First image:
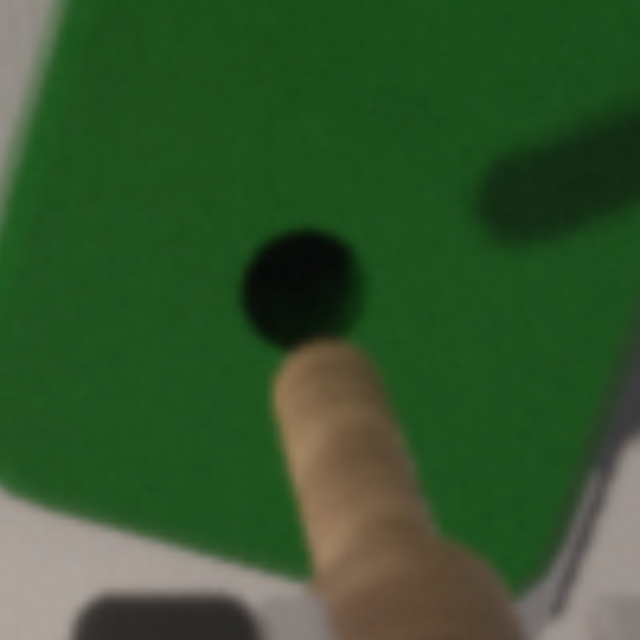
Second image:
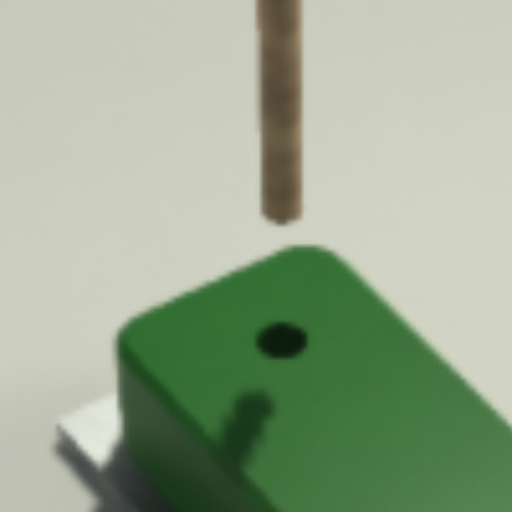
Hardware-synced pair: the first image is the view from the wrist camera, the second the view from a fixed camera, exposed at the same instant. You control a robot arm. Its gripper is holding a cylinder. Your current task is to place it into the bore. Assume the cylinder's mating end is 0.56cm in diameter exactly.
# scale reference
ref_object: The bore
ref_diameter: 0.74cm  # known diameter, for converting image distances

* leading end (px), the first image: (328, 393)
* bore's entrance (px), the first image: (304, 291)
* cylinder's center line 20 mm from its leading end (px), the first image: (363, 509)
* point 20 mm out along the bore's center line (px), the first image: (330, 380)
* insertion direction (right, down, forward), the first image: [-0.01, -0.36, 0.93]
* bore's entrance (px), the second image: (281, 340)
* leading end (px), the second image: (282, 210)
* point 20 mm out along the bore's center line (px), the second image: (281, 227)
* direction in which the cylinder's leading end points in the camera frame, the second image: [0.02, 0.57, 0.82]
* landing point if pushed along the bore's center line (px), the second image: (283, 339)
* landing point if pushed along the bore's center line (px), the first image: (298, 291)
